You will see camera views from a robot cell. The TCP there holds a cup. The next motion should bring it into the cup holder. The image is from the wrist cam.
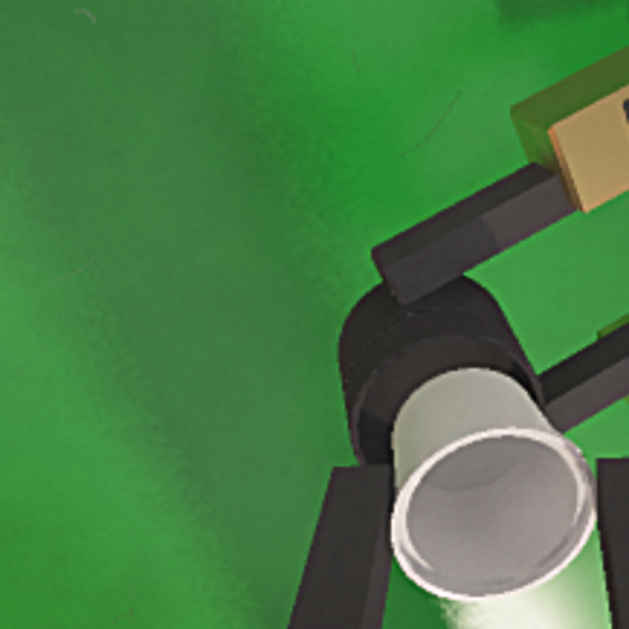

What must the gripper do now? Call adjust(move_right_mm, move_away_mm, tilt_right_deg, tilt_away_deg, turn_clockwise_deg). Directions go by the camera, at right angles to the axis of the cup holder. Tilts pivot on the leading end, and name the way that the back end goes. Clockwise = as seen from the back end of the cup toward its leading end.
adjust(-2.1, 3.9, 0, 0, 0)

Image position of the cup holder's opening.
x=449, y=423

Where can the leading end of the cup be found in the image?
x=465, y=432

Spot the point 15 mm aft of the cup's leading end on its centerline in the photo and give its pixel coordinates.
x=484, y=484

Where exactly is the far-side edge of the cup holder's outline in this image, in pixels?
x=473, y=492

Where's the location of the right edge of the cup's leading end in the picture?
x=533, y=407

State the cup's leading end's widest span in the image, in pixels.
146

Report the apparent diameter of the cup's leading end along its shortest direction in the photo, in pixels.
119

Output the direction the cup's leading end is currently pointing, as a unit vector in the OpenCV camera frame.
[-0.22, -0.41, 0.88]

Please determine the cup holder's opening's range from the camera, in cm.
17.3 cm

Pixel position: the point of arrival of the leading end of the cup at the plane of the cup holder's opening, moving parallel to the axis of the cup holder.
x=454, y=402
